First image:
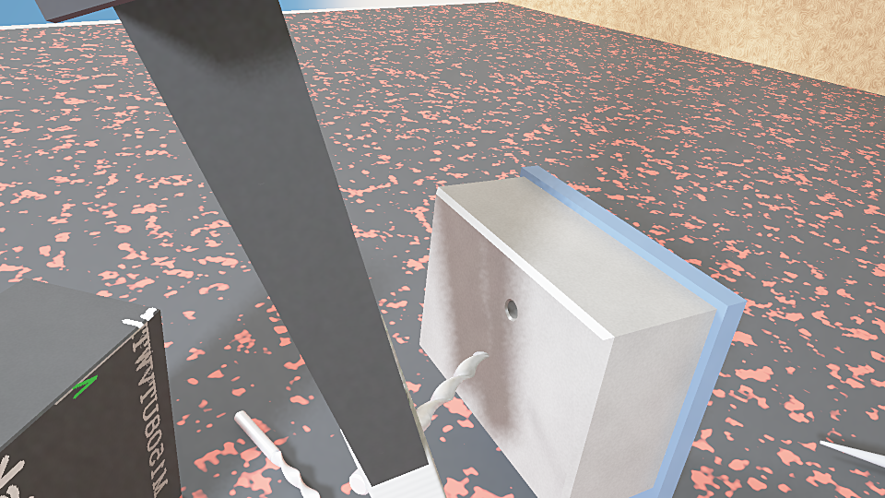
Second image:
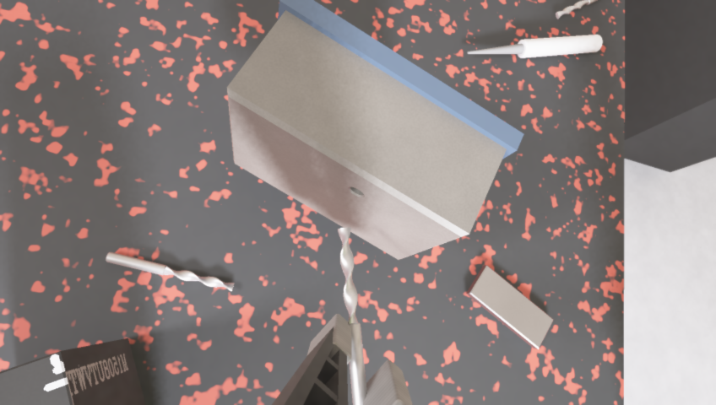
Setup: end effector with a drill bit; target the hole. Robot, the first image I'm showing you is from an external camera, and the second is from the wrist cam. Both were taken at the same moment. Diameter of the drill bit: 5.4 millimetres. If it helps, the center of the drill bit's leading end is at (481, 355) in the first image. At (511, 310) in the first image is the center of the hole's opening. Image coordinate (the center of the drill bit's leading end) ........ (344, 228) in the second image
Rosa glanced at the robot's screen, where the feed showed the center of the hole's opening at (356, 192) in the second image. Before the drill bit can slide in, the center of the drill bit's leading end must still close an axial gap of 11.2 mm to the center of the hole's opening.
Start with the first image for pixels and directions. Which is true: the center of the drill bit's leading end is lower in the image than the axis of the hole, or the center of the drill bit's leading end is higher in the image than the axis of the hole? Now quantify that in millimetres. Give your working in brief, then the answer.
Leading end at (481, 355), hole at (511, 310)
Gap along the axis ≈ 11.2 mm
Pushed straight in, it lands at (512, 347)
Its miss has a component of 36.4 px down in the image
Scale that way ≈ 3.27 px/mm
Offset = 36.4 / 3.27 = 11.1 mm
Answer: 11.1 mm lower

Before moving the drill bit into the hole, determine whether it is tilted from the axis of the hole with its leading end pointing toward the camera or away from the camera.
away

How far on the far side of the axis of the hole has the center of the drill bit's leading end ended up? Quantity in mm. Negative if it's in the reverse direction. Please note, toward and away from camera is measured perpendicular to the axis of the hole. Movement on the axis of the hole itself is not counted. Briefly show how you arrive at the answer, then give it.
The first image: leading end at (481, 355), hole at (511, 310)
The second image: leading end at (344, 228), hole at (356, 192)
Let g be the gap along the axis, d the offset away from the first image's camera, and s the offset downward in the first image
s ≈ 11.1 mm
In the first image it looks 11.9 mm out along the axis: 0.85 g + 0.53 d - 0.02 s = 11.9
In the second image it looks 2.9 mm across the axis (right is positive): -0.8 d + 0.61 s = 2.9
Solving: g = 11.2 mm, d = 4.8 mm
Answer: 4.8

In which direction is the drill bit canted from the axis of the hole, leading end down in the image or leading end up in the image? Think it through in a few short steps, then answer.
Leading end at (481, 355)
50 mm back along its center line: (393, 447)
If it were straight, that would be at (323, 395)
The difference has a component of 61.8 px down in the image
At about 4.01 px/mm, that's 61.8 / 4.01 = 15.4 mm
Its tail end leans asin(15.4 / 50) = 18° that way, so its leading end points up in the image
Answer: up

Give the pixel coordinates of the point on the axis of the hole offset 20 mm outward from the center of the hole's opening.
(454, 322)

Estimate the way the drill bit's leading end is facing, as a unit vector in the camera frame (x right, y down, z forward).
[0.47, -0.31, 0.82]

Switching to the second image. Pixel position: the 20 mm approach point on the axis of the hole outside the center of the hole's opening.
(330, 237)

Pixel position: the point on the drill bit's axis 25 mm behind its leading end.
(350, 293)

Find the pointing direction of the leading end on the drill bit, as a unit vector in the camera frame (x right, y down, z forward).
[-0.10, -0.95, 0.30]

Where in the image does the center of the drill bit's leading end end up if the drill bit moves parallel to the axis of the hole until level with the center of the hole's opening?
(357, 204)
